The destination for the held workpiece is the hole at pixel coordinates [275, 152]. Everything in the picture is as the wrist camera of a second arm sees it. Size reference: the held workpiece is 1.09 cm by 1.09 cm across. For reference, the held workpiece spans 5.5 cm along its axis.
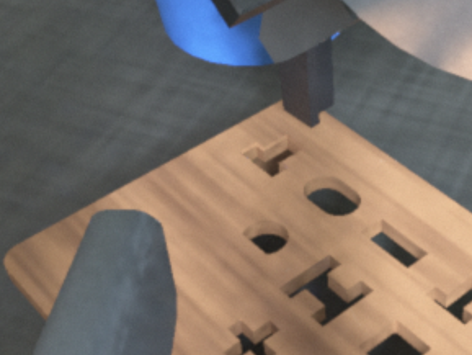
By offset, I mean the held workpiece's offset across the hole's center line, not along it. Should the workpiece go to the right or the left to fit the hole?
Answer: It should go to the left.
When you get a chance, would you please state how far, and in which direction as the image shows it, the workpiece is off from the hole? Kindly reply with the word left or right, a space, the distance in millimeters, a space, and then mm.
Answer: right 10.4 mm
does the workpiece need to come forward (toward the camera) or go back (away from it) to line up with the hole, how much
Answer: forward, 7.6 mm
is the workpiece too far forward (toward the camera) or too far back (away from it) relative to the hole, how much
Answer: too far back, 7.6 mm
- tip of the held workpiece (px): [312, 112]
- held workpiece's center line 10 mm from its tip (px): [310, 80]
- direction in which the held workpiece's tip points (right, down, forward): [0.01, 0.71, 0.70]
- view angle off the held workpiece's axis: 52 degrees
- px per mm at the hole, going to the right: 3.9
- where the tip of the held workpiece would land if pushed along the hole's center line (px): [313, 130]
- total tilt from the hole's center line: 0 degrees
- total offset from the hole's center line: 12.9 mm
